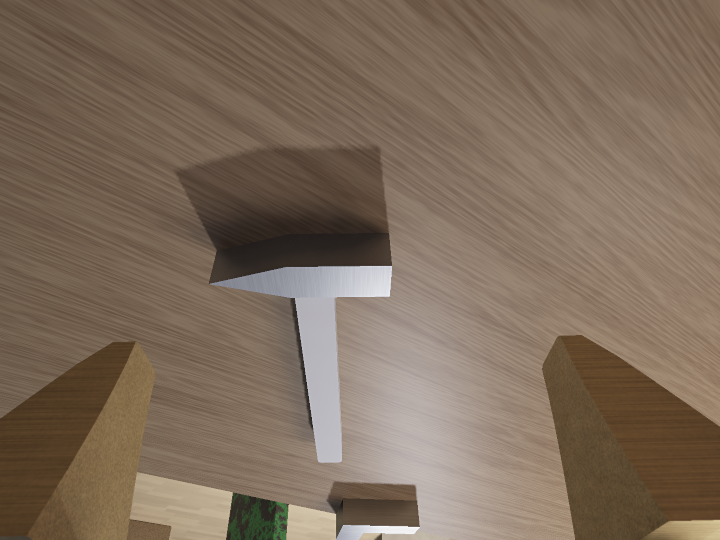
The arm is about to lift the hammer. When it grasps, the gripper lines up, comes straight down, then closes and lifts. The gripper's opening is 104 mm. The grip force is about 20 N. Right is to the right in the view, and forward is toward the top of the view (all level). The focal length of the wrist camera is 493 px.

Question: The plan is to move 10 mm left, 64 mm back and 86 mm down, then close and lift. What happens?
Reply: It's held firmly, and lifts cleanly.

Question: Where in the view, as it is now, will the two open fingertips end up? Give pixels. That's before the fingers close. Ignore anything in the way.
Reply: [217, 275] and [437, 272]

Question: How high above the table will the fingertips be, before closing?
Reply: 5 mm
